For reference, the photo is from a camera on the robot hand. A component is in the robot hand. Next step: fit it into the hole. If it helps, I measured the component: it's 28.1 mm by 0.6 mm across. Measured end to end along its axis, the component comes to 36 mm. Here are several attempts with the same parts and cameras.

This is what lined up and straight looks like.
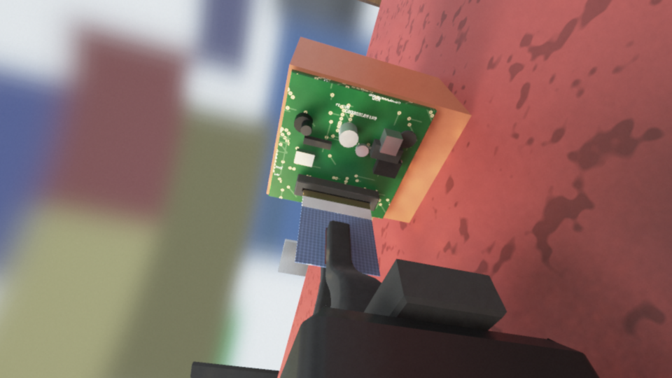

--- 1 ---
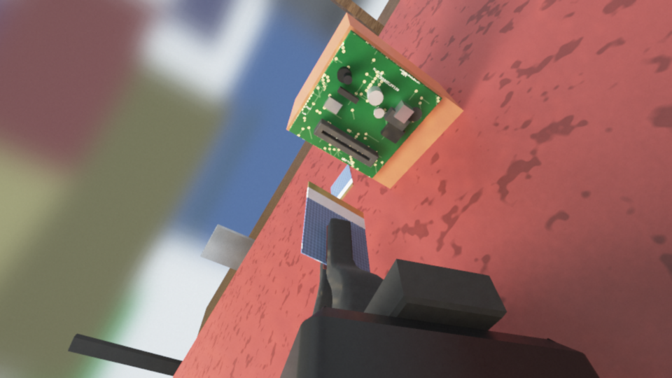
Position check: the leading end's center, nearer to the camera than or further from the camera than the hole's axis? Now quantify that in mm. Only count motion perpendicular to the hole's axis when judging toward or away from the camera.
further, 4 mm
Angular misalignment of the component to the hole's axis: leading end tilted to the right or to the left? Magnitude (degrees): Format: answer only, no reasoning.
left, 0.3°
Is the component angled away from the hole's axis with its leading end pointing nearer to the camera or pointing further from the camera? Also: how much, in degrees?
nearer, 1.3°
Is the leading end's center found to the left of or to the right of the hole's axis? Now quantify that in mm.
left, 5 mm
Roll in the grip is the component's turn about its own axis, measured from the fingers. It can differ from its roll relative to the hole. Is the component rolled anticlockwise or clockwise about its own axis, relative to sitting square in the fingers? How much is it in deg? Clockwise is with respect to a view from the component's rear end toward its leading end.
clockwise, 21.6°
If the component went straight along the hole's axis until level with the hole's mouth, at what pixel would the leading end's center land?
[336, 154]

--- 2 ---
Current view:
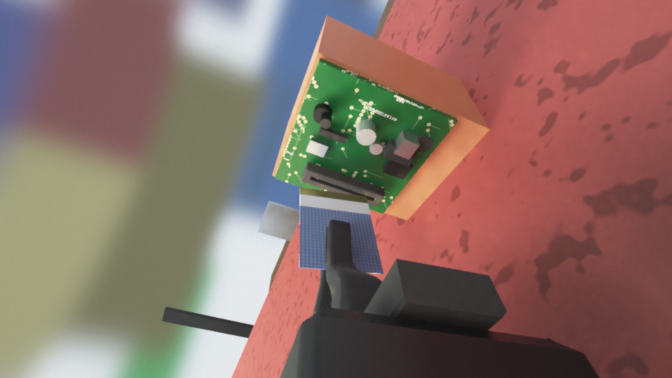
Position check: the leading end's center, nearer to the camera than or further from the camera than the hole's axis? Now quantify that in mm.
0 mm
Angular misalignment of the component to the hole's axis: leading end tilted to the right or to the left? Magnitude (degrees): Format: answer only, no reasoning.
left, 7.3°
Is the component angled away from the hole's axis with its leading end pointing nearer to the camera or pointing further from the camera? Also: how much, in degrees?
further, 0.5°
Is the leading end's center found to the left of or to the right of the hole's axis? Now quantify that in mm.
left, 4 mm
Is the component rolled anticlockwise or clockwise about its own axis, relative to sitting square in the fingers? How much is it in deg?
anticlockwise, 0.6°
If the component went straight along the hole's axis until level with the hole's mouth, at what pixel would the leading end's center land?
[334, 188]

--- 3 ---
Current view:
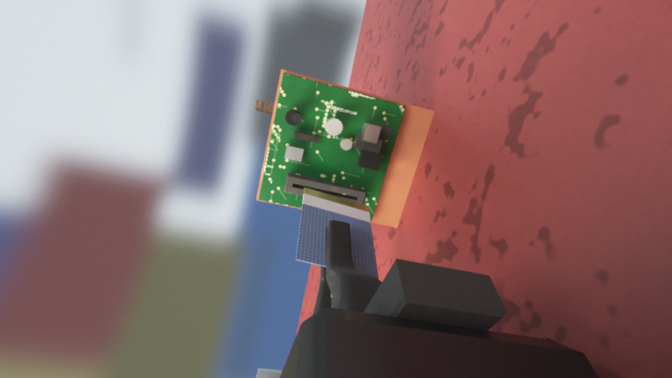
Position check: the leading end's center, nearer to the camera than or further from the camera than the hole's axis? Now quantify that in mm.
further, 2 mm
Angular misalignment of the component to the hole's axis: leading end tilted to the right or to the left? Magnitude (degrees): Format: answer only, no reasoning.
right, 11.6°
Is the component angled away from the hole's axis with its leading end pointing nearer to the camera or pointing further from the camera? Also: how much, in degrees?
nearer, 18.7°
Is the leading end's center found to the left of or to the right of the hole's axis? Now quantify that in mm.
right, 4 mm
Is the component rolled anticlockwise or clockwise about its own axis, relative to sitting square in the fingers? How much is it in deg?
clockwise, 5.5°
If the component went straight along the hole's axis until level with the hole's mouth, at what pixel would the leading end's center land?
[335, 193]

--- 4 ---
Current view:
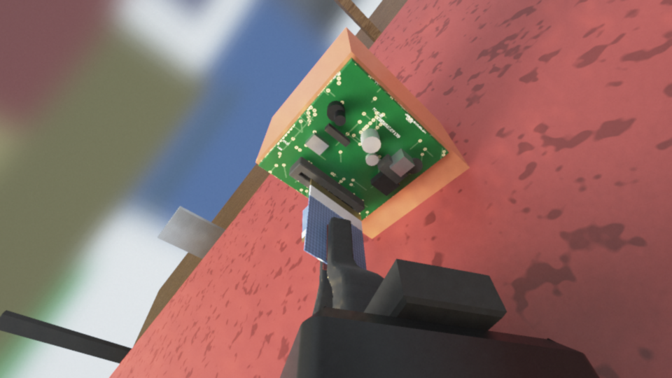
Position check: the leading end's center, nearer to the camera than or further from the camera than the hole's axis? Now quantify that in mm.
further, 3 mm
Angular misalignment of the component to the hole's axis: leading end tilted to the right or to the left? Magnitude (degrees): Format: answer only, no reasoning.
0.0°
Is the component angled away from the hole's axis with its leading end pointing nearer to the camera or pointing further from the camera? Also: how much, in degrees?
0.0°
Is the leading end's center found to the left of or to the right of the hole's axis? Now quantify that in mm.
right, 3 mm
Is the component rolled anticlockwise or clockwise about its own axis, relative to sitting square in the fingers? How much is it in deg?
clockwise, 28.0°
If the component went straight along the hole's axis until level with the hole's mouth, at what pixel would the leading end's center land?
[336, 197]

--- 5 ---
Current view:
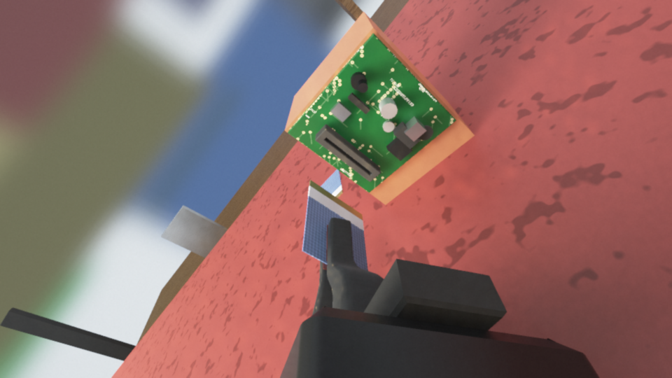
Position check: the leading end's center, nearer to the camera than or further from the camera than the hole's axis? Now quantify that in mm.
further, 6 mm
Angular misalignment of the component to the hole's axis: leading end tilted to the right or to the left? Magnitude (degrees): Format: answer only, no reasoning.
right, 0.1°
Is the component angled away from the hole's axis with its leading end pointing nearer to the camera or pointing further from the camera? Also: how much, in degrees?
further, 0.2°
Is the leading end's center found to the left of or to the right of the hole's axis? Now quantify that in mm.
left, 6 mm
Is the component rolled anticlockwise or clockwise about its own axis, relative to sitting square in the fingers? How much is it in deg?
clockwise, 25.2°
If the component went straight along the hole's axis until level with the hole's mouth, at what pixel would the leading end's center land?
[336, 168]

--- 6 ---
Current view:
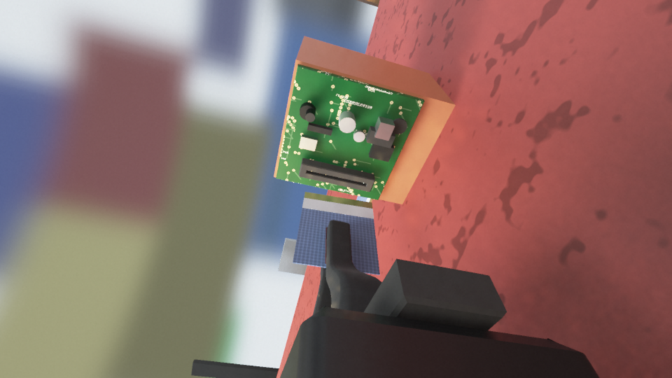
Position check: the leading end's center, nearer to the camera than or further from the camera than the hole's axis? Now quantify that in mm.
nearer, 3 mm
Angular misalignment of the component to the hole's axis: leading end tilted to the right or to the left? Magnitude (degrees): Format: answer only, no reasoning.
right, 1.9°
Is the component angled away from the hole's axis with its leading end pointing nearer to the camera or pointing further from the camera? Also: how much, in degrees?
further, 0.9°
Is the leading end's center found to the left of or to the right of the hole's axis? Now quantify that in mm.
0 mm
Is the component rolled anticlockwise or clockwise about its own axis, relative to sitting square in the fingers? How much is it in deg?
anticlockwise, 5.1°
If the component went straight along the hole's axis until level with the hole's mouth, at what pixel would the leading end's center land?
[338, 173]

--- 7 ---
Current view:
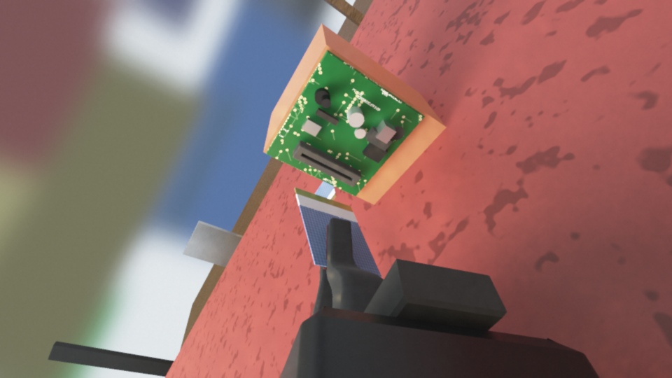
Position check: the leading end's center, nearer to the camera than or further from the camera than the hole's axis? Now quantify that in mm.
nearer, 2 mm
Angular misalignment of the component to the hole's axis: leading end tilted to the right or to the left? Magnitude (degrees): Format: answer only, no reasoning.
left, 11.1°
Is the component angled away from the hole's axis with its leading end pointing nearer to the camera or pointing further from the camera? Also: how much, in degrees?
nearer, 3.2°
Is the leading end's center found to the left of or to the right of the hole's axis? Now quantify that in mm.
left, 3 mm
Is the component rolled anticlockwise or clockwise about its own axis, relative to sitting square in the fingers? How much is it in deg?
clockwise, 19.1°
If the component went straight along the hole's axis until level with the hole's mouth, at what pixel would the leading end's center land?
[321, 164]
